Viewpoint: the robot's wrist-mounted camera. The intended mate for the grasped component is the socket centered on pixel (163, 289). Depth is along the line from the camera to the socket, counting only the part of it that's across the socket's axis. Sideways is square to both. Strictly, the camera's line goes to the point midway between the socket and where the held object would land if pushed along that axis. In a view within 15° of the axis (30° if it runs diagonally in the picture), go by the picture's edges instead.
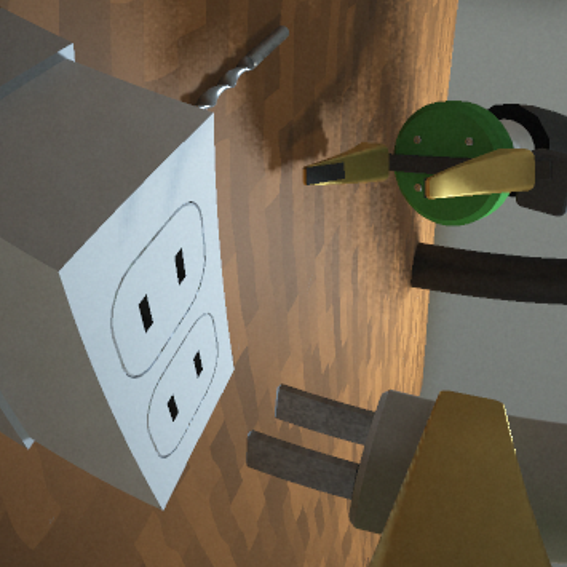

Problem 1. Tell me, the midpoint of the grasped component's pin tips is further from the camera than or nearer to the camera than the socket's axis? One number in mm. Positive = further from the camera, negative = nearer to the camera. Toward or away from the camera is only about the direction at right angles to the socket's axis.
-8.6
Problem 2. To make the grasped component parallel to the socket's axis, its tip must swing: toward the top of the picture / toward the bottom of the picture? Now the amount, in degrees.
0.1° down
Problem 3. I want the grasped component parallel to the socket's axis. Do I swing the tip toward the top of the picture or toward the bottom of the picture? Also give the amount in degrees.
0.1° down
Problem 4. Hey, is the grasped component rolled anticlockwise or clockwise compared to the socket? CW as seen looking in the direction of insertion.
Clockwise
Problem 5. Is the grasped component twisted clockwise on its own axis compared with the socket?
Yes
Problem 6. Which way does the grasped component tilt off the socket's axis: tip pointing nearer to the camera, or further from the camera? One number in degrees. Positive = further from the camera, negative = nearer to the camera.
0.0
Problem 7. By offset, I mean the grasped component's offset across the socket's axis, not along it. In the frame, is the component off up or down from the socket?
down
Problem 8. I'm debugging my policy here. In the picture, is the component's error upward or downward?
Downward
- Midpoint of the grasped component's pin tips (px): (262, 422)
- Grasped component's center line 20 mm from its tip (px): (397, 462)
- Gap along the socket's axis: 25.2 mm
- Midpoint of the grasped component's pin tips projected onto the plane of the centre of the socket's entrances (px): (115, 359)
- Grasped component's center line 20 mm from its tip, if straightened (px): (397, 462)
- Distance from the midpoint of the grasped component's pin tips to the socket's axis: 17.0 mm
